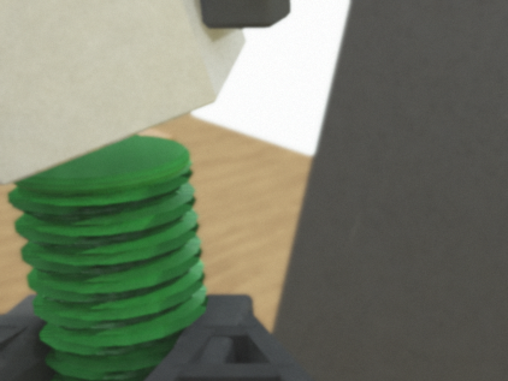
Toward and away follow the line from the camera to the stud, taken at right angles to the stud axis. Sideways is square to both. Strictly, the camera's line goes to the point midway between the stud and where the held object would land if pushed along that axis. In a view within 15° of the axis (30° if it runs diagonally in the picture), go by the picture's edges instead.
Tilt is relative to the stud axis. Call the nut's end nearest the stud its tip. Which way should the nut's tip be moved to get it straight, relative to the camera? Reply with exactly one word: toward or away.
toward

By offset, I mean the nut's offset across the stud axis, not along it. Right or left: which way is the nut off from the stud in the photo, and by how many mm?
Left, 0.8 mm

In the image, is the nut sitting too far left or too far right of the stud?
Left

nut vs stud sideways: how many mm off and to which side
0.8 mm, left

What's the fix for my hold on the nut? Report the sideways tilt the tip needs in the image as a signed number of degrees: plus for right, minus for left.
-15°

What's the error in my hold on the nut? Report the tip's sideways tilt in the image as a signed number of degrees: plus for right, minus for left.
15°

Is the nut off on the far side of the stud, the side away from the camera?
No

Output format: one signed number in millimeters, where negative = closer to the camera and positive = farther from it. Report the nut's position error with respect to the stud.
-4.1

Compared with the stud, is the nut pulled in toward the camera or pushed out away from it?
Pulled in
